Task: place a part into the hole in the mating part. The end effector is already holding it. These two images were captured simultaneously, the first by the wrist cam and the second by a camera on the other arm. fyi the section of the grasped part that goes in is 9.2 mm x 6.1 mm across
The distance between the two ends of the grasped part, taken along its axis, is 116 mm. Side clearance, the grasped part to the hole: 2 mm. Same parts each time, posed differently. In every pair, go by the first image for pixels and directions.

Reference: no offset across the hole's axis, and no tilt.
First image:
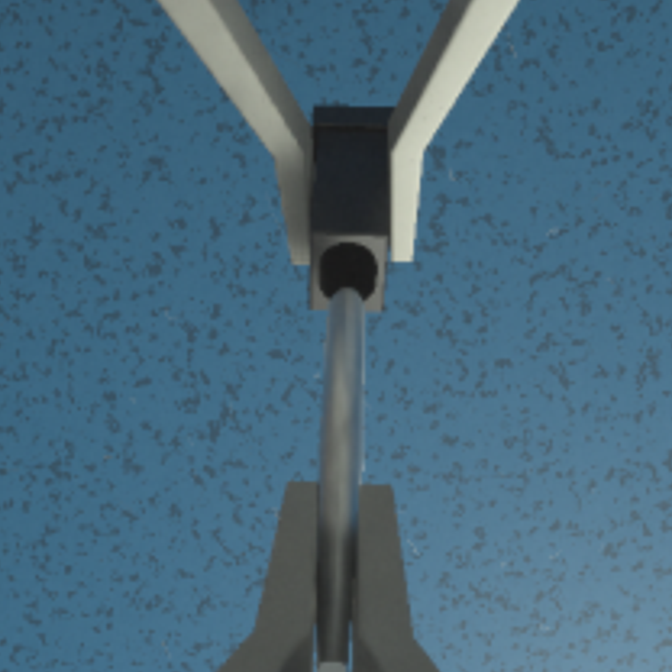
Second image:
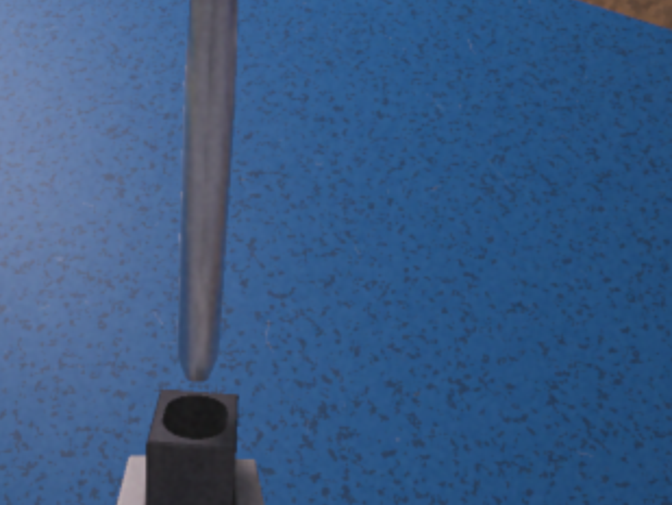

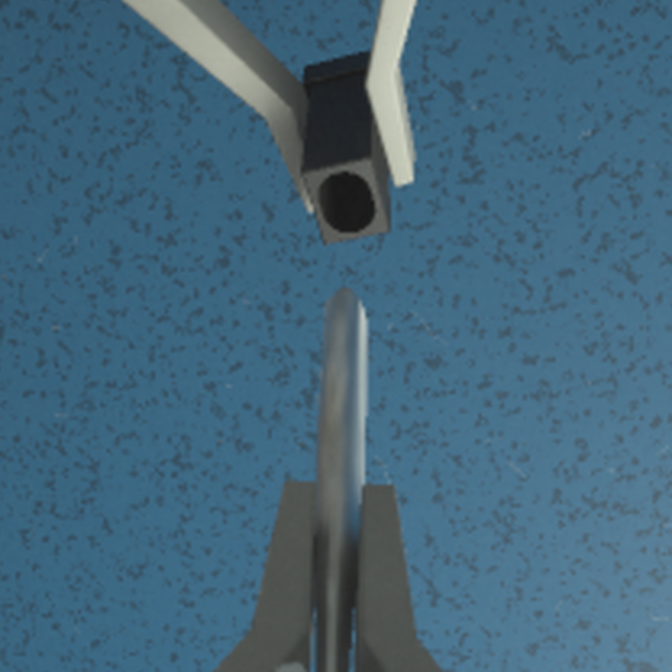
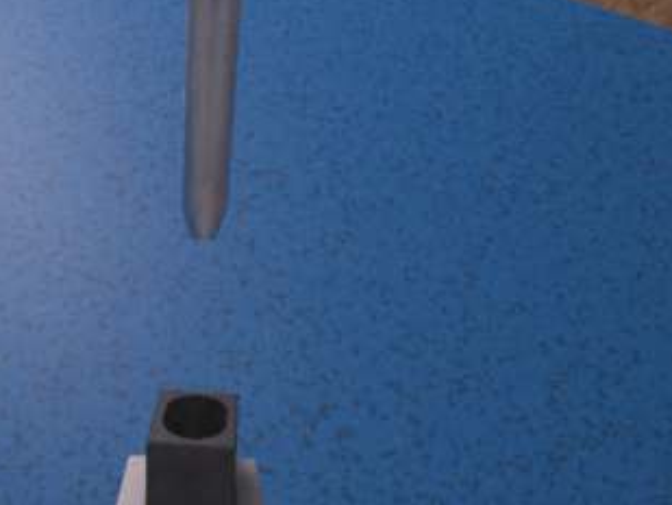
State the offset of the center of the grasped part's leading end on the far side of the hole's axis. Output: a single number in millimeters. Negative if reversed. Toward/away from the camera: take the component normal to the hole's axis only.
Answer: 2

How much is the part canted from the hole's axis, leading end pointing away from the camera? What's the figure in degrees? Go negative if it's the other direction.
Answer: 0

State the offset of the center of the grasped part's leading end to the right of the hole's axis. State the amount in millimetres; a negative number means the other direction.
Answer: 1

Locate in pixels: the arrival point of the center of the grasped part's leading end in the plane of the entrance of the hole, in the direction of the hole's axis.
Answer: (349, 211)

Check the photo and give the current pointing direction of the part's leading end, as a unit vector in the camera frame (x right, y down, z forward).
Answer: [0.04, -0.69, 0.72]

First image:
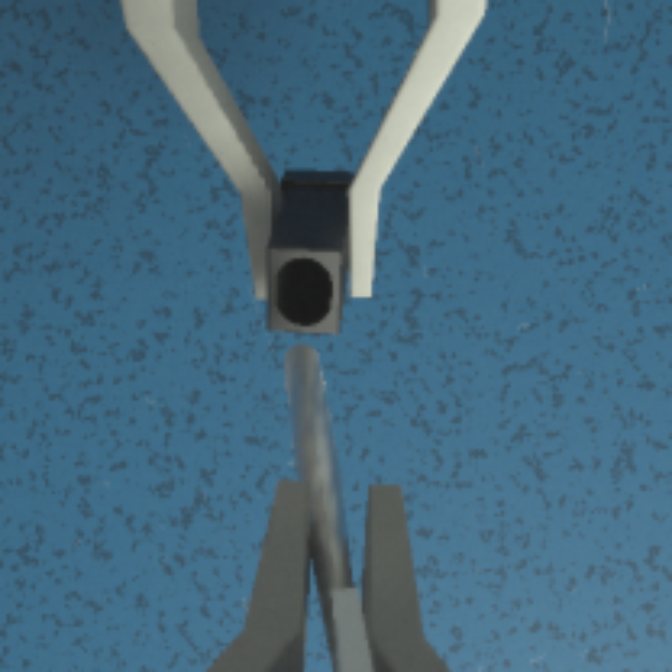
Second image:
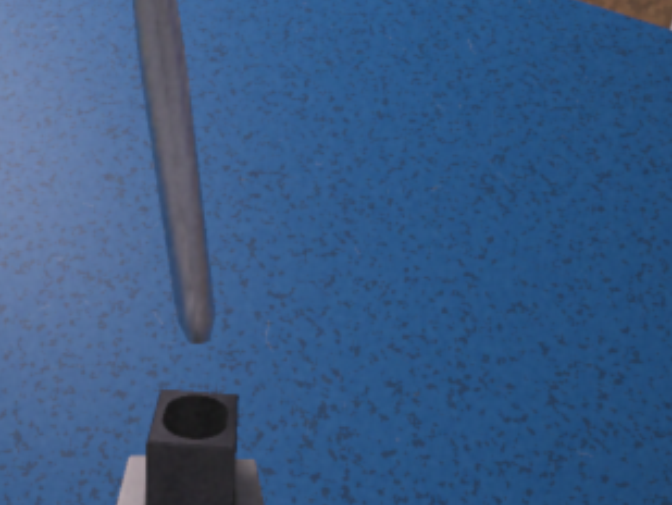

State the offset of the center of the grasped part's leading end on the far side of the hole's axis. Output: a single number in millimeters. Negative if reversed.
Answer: 8

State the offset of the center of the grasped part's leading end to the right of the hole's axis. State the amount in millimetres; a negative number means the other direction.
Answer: 2

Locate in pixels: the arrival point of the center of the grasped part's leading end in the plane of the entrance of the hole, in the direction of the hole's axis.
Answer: (305, 333)

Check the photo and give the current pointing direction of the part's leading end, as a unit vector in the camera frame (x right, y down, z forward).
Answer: [-0.09, -0.50, 0.86]

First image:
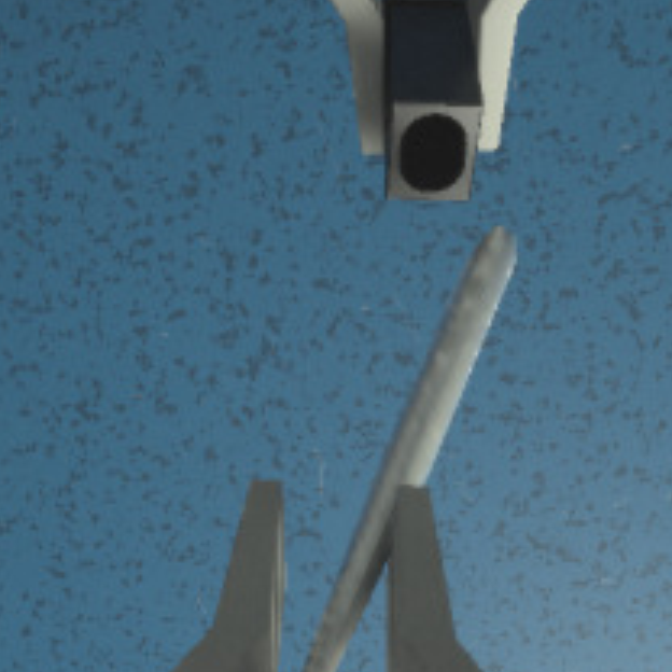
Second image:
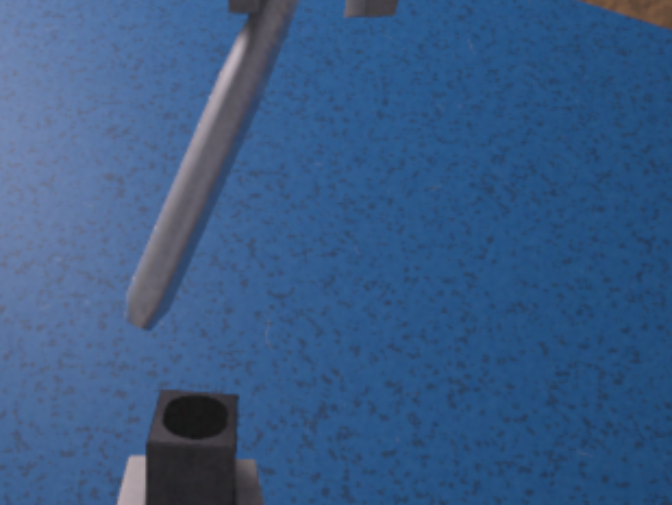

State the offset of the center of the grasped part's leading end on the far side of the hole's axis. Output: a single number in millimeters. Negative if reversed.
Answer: 9

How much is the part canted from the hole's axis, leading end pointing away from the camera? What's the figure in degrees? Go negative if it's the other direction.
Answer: -17

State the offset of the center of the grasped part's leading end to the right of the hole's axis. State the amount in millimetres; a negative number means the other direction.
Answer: 8

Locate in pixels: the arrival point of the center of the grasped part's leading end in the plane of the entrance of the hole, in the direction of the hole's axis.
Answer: (493, 195)

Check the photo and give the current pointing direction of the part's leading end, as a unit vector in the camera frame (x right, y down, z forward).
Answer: [0.40, -0.84, 0.37]
